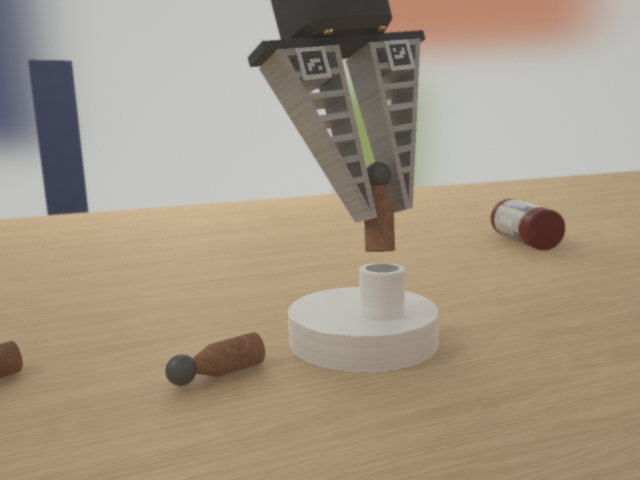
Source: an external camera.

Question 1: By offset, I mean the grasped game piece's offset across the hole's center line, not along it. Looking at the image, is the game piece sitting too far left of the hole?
Yes
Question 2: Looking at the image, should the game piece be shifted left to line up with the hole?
No
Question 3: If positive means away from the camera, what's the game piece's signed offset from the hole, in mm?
+8.0 mm
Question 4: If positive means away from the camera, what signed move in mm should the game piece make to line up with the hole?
-8.0 mm
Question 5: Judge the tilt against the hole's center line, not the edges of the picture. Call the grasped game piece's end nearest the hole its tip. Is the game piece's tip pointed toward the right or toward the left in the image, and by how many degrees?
Toward the right, 2°
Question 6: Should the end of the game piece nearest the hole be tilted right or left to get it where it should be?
left
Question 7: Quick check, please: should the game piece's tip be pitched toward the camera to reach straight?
No
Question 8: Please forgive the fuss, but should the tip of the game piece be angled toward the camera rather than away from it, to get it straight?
No
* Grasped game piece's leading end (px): (380,251)
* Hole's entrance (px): (382,268)
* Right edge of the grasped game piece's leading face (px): (394,250)
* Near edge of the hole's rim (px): (382,272)
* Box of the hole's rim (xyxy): [365, 263, 399, 272]
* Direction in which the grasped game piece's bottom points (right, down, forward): [0.02, 1.00, -0.08]
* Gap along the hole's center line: 7.6 mm
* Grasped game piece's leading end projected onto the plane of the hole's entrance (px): (380,264)
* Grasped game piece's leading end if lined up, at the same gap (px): (382,254)
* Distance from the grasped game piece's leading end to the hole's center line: 8.1 mm
